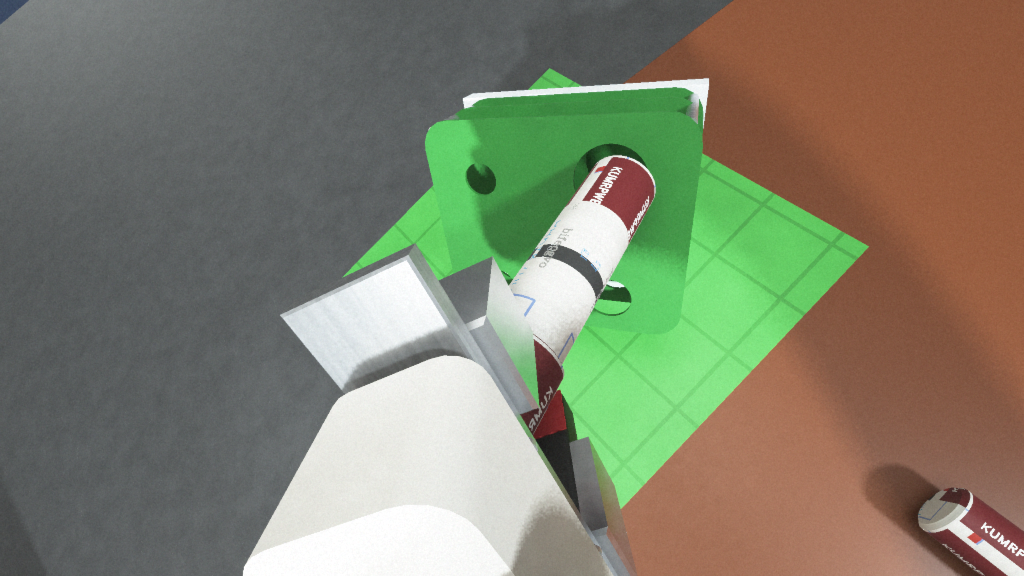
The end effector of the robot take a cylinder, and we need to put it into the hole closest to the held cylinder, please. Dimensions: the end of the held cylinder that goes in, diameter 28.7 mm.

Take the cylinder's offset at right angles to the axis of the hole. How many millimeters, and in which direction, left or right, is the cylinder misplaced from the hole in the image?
5.6 mm, right

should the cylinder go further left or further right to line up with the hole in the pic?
further left

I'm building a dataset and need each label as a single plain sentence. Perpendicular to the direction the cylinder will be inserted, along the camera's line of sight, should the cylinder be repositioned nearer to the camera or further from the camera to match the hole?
It should be repositioned further from the camera.

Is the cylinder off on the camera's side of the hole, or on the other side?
the camera's side

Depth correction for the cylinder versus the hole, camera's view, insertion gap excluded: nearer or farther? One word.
farther

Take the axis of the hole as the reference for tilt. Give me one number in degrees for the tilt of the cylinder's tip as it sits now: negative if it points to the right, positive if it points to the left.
-6°

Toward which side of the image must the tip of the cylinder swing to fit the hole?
Left

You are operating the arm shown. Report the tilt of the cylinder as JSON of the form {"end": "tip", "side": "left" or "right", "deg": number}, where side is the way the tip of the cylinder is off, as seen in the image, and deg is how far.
{"end": "tip", "side": "right", "deg": 6}

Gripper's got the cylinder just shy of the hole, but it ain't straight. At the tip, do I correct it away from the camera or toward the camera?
Away

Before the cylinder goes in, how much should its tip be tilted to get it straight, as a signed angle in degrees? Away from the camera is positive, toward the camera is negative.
+18°
